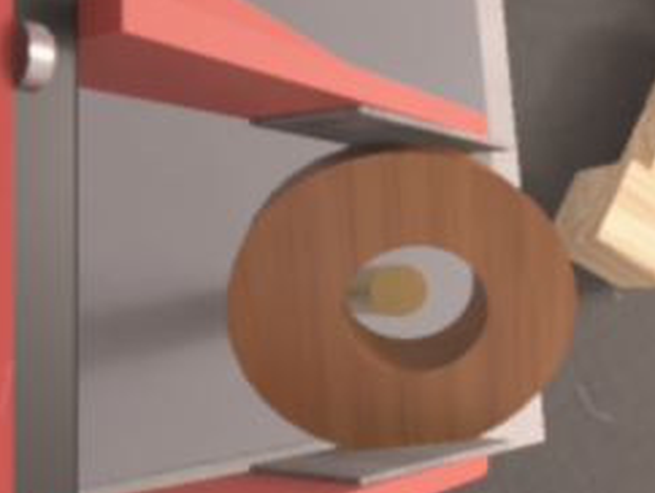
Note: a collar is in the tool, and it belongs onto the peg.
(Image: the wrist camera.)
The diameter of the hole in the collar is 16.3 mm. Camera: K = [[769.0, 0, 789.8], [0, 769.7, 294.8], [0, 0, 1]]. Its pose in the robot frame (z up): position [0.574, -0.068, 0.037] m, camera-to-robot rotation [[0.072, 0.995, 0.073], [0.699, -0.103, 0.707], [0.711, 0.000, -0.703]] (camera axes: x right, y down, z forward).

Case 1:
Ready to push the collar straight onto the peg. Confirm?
No. Tilt the collar's back end 15 degrees up in the image and 15 degrees away from the camera, pivoting on its leading end. Then guide it straight on.
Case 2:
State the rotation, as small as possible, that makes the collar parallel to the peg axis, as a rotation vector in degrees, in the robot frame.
[-16, -15, 0]
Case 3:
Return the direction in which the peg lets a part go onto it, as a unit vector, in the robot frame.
[0.00, 0.00, -1.00]
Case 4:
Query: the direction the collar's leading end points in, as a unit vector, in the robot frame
[-0.25, 0.27, -0.93]
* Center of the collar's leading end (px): (409, 282)
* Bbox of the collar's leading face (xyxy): [237, 140, 551, 412]
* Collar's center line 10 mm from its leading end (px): (416, 302)
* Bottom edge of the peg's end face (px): (400, 316)
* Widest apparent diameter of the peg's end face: 57 px
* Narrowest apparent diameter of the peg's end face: 53 px
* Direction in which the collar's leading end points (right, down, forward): [-0.49, -0.27, 0.83]
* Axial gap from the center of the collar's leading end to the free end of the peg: 10 mm
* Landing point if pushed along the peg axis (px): (385, 283)
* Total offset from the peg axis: 2 mm
